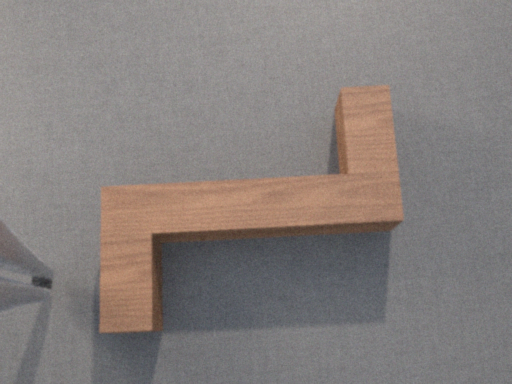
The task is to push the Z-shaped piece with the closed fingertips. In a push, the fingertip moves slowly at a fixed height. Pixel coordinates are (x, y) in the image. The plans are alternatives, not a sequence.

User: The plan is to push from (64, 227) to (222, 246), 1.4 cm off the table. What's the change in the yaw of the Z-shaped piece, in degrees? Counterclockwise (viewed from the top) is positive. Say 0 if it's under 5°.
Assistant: 7

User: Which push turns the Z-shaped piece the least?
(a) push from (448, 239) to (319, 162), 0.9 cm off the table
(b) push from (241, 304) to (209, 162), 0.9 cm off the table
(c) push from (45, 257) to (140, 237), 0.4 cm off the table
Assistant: (c)

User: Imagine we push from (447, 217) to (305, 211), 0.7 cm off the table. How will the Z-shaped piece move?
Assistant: It slides along with almost no turn.

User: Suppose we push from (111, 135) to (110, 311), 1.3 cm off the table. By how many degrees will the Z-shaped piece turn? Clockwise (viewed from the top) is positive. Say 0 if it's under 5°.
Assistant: -25

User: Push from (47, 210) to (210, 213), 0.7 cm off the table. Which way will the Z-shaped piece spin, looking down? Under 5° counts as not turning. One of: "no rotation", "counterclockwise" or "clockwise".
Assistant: no rotation

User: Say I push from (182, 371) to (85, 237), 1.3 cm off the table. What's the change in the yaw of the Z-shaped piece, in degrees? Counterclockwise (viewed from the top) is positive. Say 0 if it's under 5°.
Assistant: -32

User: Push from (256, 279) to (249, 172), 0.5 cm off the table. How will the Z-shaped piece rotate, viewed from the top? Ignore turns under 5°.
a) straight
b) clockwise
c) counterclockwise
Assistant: a

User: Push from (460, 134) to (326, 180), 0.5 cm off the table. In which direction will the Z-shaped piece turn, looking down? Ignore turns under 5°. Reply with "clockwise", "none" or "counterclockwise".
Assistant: none

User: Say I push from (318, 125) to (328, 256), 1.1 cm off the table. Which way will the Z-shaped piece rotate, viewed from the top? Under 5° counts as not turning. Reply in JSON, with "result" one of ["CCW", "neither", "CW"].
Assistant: {"result": "CW"}

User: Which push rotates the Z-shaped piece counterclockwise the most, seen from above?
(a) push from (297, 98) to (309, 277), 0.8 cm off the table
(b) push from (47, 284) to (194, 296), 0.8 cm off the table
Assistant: (b)

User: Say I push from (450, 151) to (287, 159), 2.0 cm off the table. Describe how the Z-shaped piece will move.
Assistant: It slides, and turns counterclockwise by about 10° (seen from above).

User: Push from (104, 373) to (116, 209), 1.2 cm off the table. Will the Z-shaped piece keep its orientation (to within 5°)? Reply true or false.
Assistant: false

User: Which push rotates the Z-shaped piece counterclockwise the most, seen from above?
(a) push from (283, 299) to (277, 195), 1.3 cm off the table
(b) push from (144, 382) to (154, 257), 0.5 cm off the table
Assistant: (a)
